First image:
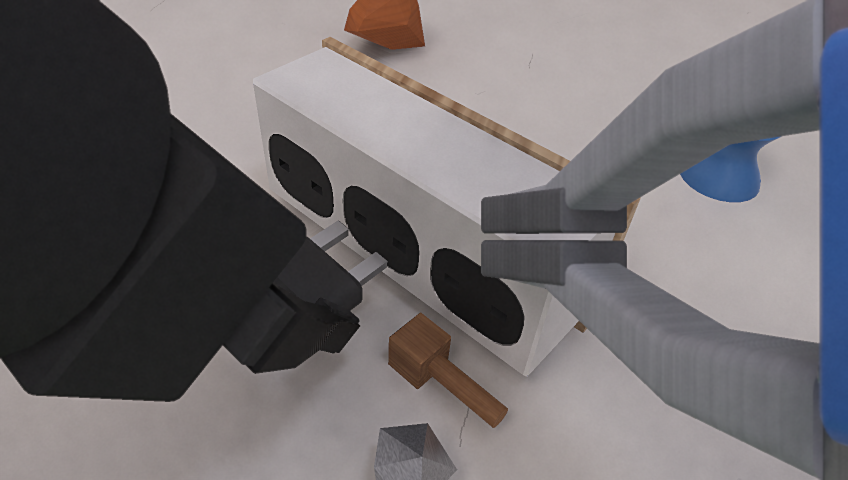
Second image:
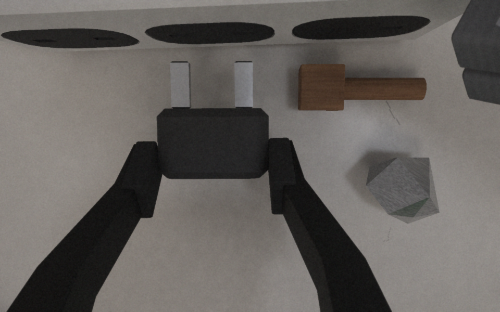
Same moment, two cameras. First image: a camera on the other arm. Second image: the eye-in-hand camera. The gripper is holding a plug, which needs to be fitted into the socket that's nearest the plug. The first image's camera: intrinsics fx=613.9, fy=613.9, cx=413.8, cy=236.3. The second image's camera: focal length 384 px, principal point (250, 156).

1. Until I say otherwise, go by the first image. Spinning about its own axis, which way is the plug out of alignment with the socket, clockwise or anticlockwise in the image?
It's out clockwise.

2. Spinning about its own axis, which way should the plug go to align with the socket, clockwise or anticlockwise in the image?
It should go anticlockwise.

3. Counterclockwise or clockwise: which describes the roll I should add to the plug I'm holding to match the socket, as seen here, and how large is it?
Counterclockwise, 5°.
